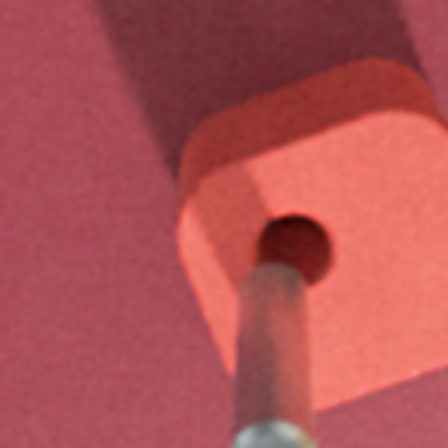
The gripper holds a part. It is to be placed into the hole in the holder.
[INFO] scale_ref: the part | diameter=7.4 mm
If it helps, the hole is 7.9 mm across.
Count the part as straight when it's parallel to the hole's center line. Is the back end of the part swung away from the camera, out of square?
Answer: Yes
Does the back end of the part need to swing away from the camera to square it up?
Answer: No
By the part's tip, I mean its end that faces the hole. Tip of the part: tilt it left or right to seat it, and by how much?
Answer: Left by 2°
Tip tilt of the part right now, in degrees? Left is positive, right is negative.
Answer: -2°
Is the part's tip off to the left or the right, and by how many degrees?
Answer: The right, 2°
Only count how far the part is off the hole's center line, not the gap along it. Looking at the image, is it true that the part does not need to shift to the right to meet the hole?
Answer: No
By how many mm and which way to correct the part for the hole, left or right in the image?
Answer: 2.7 mm right
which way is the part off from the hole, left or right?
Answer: left
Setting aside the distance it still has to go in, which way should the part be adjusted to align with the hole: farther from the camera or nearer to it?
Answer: Nearer
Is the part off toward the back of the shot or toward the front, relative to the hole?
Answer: Toward the back
